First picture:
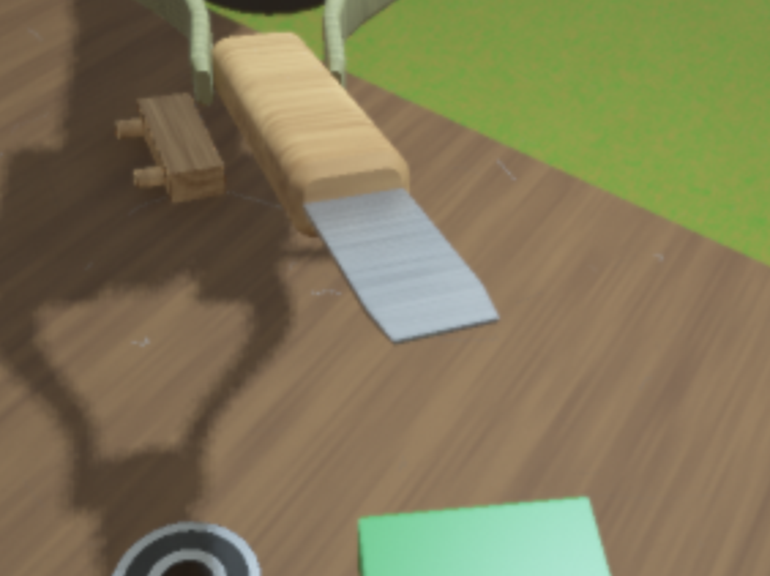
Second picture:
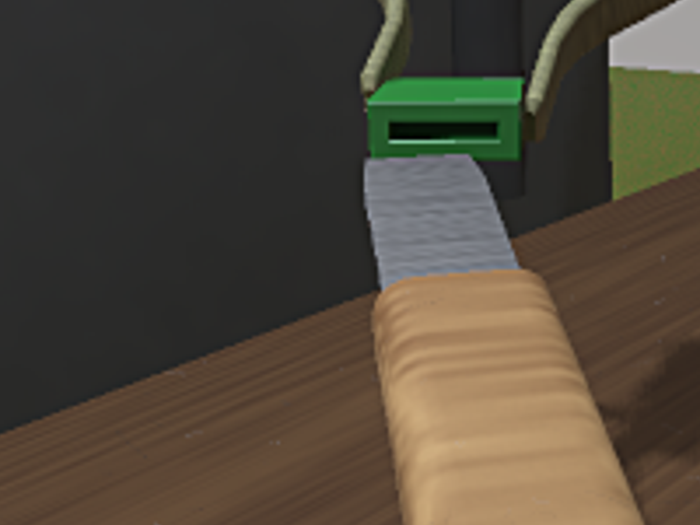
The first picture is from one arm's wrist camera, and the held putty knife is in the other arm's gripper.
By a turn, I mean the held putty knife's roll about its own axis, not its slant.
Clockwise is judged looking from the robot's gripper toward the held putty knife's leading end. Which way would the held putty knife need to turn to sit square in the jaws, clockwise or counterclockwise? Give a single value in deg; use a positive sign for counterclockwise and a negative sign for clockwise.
3
